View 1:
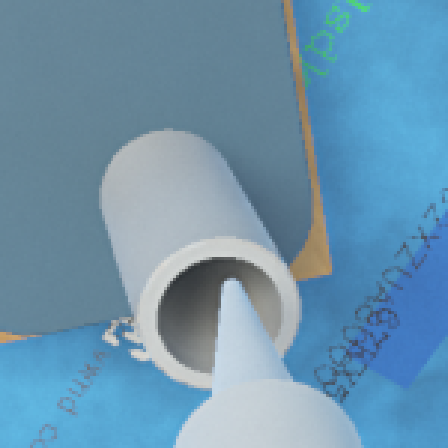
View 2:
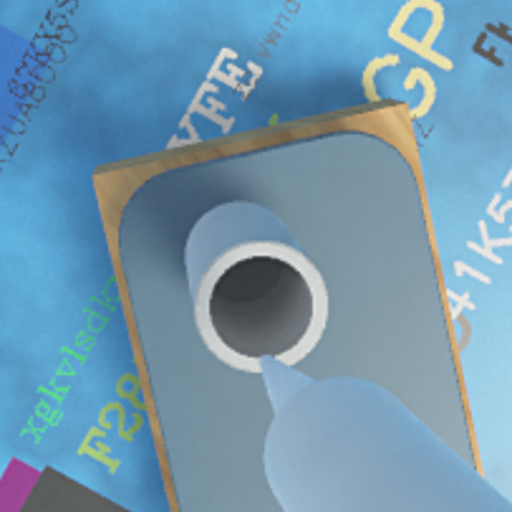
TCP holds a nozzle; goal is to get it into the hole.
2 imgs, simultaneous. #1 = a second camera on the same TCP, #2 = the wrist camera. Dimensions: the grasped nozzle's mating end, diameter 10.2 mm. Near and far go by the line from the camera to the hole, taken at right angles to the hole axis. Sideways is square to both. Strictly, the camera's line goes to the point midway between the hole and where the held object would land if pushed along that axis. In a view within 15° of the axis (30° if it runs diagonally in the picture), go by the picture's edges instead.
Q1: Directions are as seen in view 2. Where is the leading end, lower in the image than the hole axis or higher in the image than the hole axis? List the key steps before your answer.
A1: Leading end at (266,362), hole at (261,307)
Gap along the axis ≈ 7.5 mm
Pushed straight in, it lands at (262,350)
Its miss has a component of 43.0 px down in the image
Scale that way ≈ 7.31 px/mm
Offset = 43.0 / 7.31 = 5.9 mm
=> Lower
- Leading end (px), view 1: (232,288)
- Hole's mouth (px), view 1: (219,316)
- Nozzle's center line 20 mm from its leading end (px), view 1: (245,357)
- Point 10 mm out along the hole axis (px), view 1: (233,348)
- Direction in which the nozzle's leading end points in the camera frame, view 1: [0.10, -0.38, 0.92]
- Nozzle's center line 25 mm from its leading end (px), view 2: (303,407)
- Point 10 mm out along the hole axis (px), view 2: (267,321)
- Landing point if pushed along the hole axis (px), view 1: (221,266)
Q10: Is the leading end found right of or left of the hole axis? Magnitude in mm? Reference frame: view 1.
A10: 2.4 mm right
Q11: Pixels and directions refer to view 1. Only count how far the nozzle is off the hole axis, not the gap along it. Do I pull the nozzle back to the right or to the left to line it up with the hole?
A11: left
